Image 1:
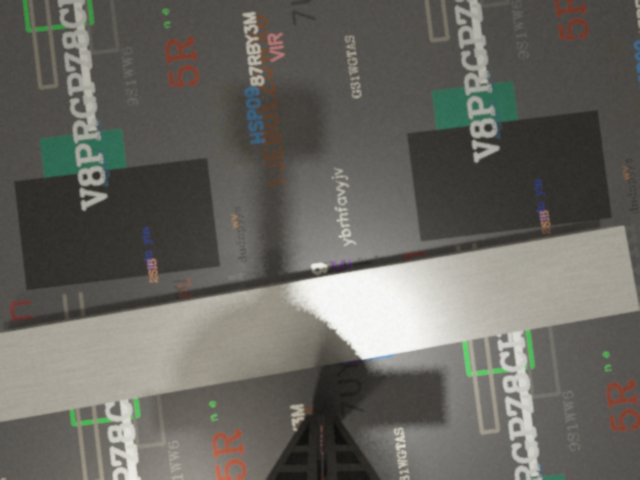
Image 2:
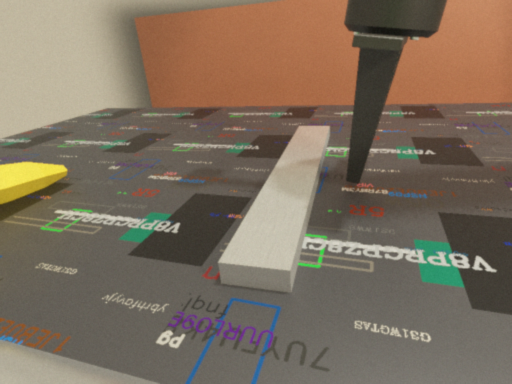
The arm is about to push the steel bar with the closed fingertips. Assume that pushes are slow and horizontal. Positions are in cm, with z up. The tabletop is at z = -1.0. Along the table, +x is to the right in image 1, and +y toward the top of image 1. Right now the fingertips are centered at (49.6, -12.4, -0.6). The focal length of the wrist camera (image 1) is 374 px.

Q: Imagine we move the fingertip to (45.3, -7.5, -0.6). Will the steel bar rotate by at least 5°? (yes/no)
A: yes

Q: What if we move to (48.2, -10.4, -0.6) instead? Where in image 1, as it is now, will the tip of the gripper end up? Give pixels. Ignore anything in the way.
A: (288, 379)
